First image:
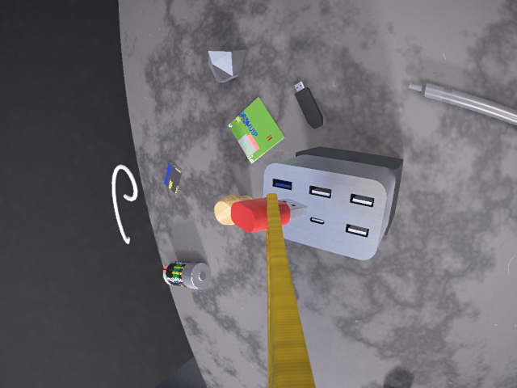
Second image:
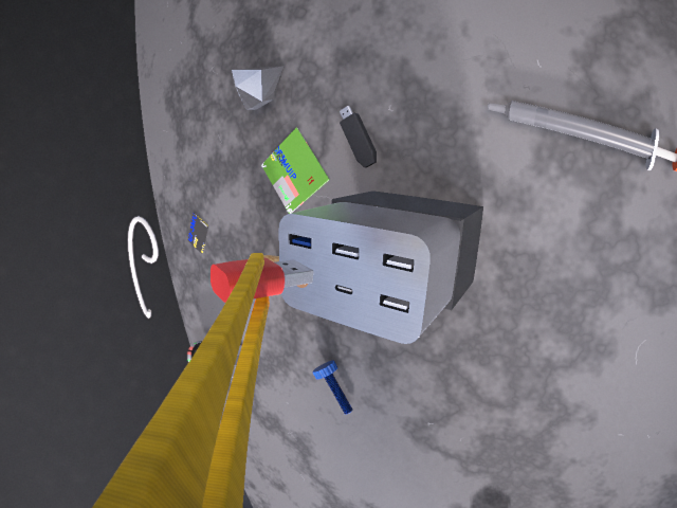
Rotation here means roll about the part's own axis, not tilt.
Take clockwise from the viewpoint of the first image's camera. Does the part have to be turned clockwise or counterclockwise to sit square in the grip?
Clockwise

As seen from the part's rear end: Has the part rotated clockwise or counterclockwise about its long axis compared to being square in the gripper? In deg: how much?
Counterclockwise, 7°

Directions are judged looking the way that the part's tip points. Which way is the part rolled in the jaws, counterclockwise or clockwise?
Counterclockwise

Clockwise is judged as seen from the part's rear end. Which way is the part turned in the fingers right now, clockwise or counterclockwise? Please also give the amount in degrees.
Counterclockwise, 7°

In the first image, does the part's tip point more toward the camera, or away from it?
Away
